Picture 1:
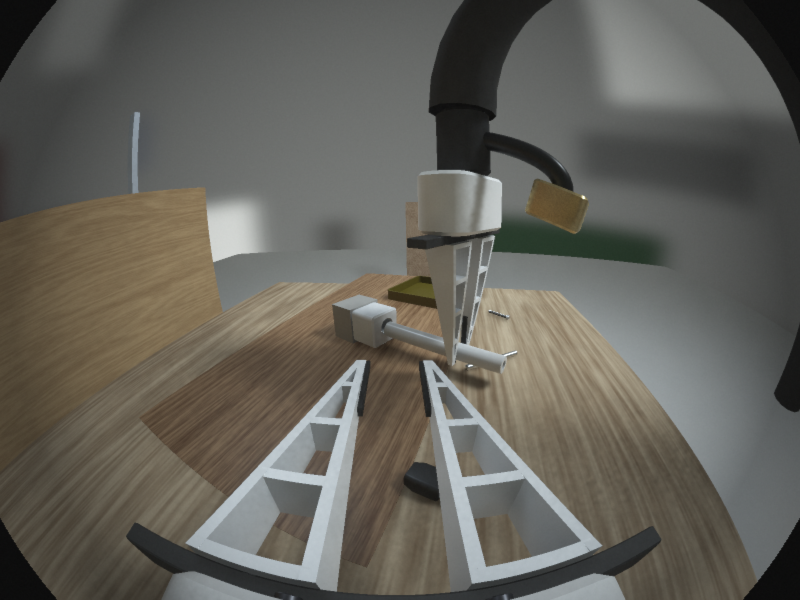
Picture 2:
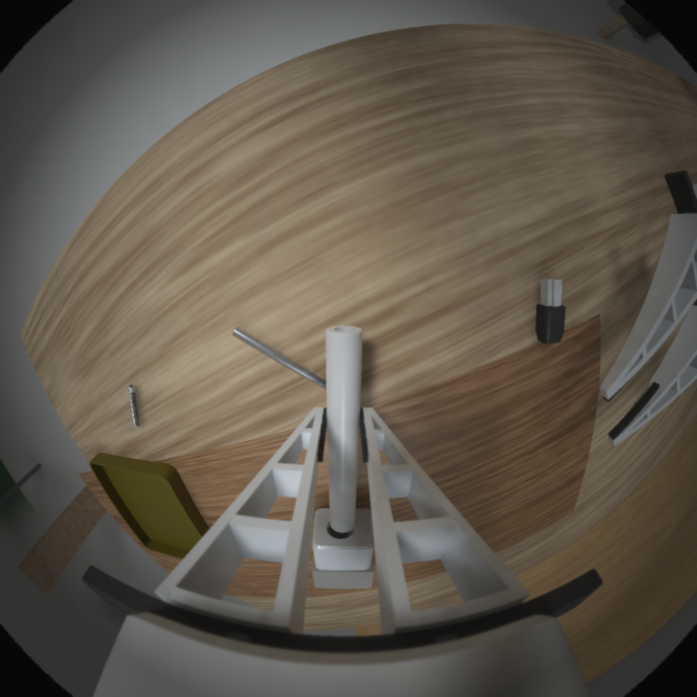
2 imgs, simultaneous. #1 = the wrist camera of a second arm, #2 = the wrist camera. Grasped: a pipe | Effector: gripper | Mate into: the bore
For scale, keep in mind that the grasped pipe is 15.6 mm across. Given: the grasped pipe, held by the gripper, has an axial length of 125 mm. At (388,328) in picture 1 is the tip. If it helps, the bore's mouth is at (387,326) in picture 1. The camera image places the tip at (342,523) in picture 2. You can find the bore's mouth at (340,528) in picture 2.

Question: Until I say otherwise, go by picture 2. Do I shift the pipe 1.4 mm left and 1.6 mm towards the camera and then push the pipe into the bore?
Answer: Yes. It's already straight, so go ahead.
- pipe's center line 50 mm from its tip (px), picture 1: (429,342)
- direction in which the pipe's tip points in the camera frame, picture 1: [-0.78, -0.19, 0.60]
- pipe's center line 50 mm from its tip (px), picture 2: (342,467)
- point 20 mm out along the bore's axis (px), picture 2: (340,509)
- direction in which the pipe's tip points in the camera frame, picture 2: [-0.02, 0.96, 0.28]
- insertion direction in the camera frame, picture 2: [-0.02, 0.96, 0.28]
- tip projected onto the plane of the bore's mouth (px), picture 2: (342,526)
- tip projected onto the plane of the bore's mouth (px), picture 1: (386,328)
